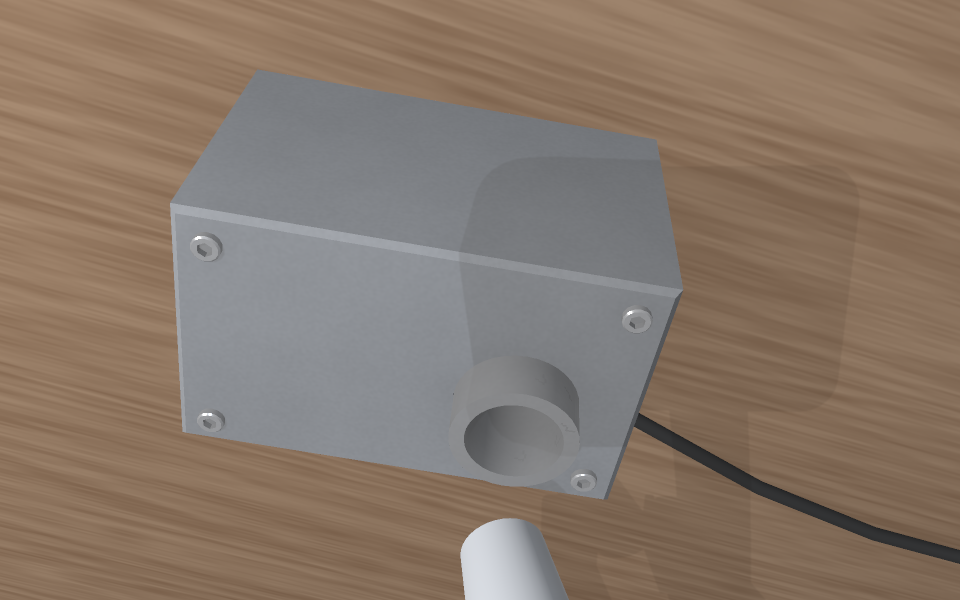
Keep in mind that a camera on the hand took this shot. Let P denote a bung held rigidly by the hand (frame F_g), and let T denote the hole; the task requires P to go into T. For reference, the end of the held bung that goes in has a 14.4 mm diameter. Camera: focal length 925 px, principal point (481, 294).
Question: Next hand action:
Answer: Tilt the bung's back end 14° to the left and 5° away from the viewer, pivoting on its tip. Move the bung 0.7 mm to the right and 1.8 mm toward the viewer. Then guide it straight in.
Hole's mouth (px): (513, 441)
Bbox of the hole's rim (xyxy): [463, 405, 563, 476]
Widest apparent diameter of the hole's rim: 100 px
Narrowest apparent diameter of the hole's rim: 70 px
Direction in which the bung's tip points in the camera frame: [-0.17, -0.52, 0.84]
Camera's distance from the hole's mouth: 14.3 cm
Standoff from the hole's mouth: 18.7 mm
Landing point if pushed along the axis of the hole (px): (508, 450)
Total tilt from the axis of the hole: 15°
